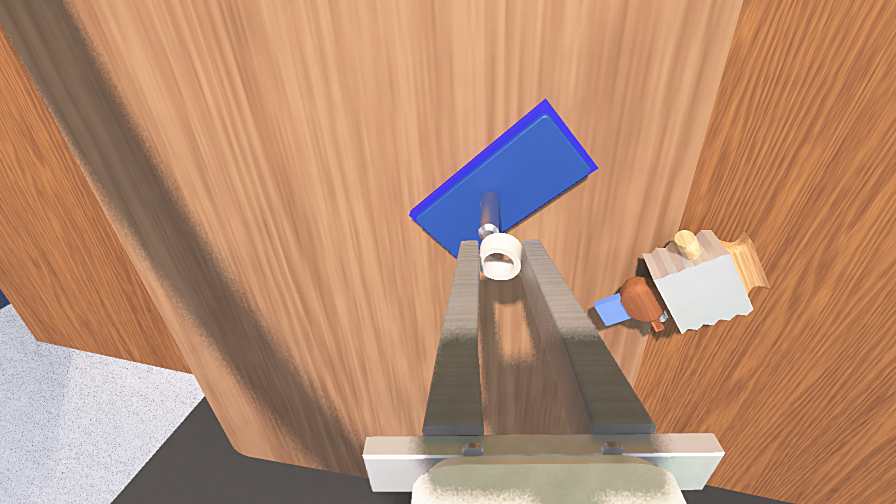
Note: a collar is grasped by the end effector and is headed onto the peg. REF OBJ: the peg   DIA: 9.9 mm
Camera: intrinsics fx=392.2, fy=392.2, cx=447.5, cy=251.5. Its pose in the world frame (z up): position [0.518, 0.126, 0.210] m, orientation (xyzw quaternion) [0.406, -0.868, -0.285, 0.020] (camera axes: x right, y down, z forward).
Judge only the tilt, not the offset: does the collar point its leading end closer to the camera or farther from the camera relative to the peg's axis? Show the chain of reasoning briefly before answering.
Leading end at [501, 249]
10 mm back along its center line: [498, 263]
If it were straight, that would be at [501, 261]
The difference has a component of 1.2 px farther from the camera
At about 1.68 px/mm, that's 1.2 / 1.68 = 0.7 mm
Its back end leans asin(0.7 / 10) = 4° that way, so its leading end points closer to the camera
Answer: Closer
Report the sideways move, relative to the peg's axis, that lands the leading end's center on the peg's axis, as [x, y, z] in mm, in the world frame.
[9.3, 0.2, 1.3]
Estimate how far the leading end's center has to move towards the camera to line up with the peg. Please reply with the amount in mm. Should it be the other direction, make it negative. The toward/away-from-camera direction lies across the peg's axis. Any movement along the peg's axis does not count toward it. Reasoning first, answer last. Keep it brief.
Leading end at [501, 249], peg at [488, 235]
Gap along the axis ≈ 1.7 mm
Pushed straight on, it lands at [501, 247]
Its miss has a component of 11.8 px farther from the camera
Scale that way ≈ 1.69 px/mm
Offset = 11.8 / 1.69 = 7.0 mm
Answer: +7.0
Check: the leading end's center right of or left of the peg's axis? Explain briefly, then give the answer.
Leading end at [501, 249], peg at [488, 235]
Gap along the axis ≈ 1.7 mm
Pushed straight on, it lands at [501, 247]
Its miss has a component of 13.0 px right
Scale that way ≈ 2.08 px/mm
Offset = 13.0 / 2.08 = 6.2 mm
Answer: Right
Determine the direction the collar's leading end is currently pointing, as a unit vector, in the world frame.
[0.11, -0.14, -0.98]
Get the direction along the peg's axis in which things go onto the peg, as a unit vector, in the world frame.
[0.13, 0.00, -0.99]
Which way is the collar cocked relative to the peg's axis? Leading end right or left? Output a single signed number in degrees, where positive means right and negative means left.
+7
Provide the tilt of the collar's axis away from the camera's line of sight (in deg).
41
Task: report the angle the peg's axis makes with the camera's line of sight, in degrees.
34
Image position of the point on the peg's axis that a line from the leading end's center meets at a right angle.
[488, 237]
